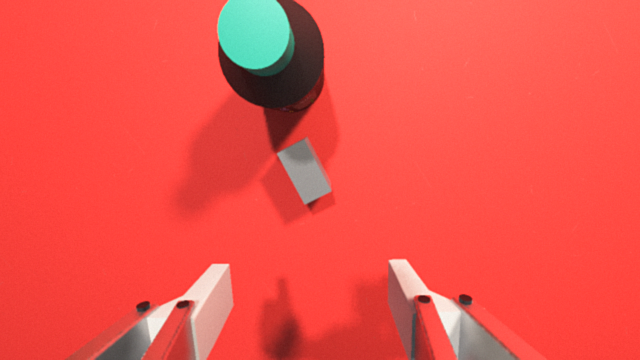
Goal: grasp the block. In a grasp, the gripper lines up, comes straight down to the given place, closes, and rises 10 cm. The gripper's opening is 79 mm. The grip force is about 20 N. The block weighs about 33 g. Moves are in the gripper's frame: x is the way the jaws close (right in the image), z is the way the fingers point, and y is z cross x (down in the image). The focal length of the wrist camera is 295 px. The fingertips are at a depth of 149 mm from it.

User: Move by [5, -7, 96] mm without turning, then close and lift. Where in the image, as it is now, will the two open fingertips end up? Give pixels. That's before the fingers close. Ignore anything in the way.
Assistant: [272, 213] and [368, 210]

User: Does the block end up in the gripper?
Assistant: No

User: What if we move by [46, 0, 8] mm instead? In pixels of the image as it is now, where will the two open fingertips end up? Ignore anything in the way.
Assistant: [321, 275] and [472, 271]

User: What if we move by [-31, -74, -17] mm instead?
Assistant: [124, 144] and [321, 137]
